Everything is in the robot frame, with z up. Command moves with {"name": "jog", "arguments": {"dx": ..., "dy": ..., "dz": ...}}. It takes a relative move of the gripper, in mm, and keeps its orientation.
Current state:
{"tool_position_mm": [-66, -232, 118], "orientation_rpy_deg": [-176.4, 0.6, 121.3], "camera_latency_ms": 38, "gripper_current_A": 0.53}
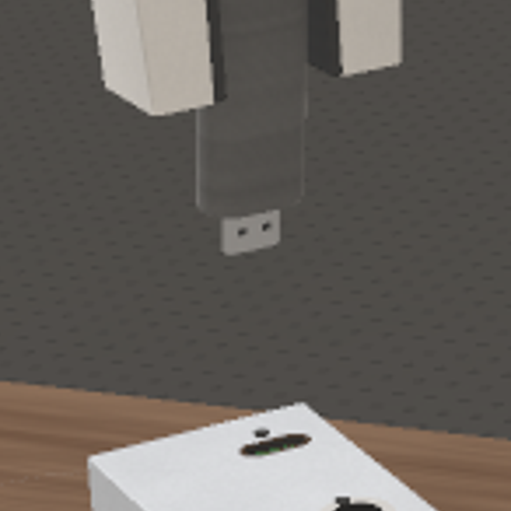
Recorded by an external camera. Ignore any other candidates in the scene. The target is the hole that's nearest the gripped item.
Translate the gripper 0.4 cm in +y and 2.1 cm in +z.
{"name": "jog", "arguments": {"dx": 0, "dy": 4, "dz": 21}}
